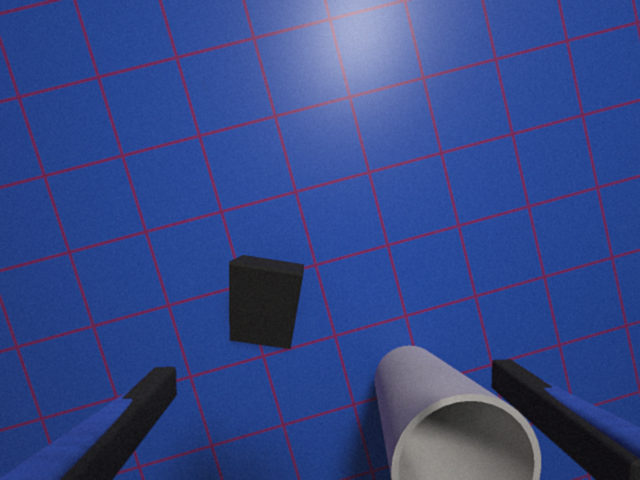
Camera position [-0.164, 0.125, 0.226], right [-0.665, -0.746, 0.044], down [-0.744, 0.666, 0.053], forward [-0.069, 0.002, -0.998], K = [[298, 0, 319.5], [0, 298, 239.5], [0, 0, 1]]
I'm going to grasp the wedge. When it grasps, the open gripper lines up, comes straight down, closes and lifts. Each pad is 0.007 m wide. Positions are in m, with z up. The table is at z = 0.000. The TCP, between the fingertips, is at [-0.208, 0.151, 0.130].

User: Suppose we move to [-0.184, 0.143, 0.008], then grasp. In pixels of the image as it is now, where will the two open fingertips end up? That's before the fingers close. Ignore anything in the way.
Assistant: [234, 261] and [376, 260]

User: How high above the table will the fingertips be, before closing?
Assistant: 0.008 m

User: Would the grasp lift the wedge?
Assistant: No.

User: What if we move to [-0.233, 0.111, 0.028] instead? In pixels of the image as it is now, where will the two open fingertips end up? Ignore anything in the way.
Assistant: [313, 288] and [465, 286]

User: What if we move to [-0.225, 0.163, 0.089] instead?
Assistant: [220, 378] and [440, 372]

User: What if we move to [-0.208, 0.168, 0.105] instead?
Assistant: [173, 376] and [424, 370]

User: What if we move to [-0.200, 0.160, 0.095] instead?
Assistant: [184, 339] and [417, 335]

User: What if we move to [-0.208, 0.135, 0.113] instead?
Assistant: [228, 329] and [494, 325]

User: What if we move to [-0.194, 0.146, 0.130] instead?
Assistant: [159, 339] and [476, 333]
